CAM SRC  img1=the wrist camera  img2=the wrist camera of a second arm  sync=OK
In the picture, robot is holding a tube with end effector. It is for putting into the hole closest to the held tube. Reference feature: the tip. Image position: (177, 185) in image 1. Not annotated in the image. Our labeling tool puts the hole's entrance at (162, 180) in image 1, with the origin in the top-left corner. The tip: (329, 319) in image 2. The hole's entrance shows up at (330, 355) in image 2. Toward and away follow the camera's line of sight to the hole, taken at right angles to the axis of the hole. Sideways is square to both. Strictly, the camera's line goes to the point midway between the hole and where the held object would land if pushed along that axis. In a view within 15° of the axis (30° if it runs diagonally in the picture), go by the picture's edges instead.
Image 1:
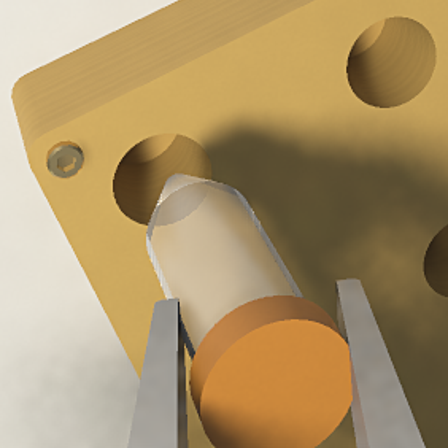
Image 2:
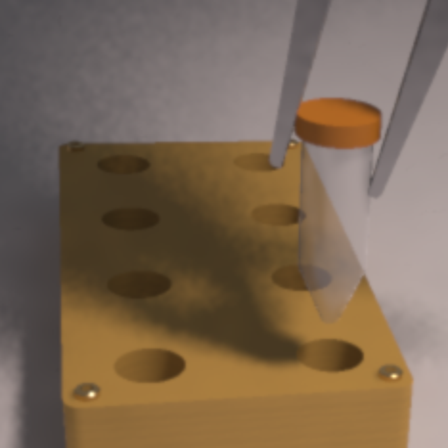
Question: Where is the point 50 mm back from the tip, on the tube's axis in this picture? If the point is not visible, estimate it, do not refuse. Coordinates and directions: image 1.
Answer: (272, 378)
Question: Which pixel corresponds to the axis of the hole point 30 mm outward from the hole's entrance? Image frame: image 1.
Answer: (207, 274)
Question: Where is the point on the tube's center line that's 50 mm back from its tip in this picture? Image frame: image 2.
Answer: (338, 123)
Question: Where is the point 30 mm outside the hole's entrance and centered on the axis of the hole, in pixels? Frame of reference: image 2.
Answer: (335, 247)
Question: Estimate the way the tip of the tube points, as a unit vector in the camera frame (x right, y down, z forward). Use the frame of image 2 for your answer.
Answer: [-0.09, 0.87, 0.48]
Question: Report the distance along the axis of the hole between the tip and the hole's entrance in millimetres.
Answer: 13.3 mm
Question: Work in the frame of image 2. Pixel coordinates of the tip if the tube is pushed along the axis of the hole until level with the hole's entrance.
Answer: (327, 366)
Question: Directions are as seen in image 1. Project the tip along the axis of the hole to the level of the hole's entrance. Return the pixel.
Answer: (159, 148)
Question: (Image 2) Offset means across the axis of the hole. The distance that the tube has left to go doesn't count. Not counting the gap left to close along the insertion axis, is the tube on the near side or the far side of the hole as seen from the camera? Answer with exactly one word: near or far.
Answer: near
